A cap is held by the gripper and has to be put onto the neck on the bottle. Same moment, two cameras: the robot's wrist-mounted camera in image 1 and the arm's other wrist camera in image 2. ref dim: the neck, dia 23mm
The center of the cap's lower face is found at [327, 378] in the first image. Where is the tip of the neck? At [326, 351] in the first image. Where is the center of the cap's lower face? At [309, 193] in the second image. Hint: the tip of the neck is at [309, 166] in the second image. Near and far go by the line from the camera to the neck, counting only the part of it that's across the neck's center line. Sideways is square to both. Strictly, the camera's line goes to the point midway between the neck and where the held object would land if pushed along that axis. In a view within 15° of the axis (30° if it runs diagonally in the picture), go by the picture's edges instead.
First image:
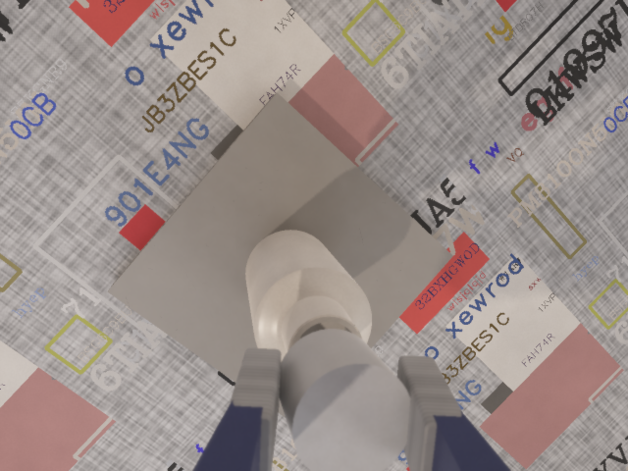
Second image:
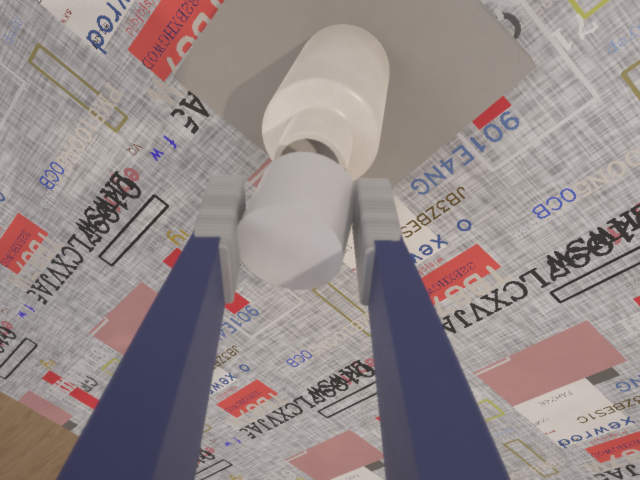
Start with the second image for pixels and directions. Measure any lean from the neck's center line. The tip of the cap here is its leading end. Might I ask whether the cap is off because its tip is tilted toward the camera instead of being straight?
Yes
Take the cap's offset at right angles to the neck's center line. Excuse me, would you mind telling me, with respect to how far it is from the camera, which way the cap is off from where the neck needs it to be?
Too near the camera
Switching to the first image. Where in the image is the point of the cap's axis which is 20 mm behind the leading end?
[348, 414]
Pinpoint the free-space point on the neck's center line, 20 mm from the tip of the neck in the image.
[341, 384]
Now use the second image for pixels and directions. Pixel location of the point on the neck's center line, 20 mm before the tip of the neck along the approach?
[296, 201]
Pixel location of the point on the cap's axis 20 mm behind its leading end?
[292, 239]
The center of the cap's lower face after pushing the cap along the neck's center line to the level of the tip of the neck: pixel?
[318, 166]
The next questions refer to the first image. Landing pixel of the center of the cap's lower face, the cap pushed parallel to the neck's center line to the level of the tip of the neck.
[317, 353]
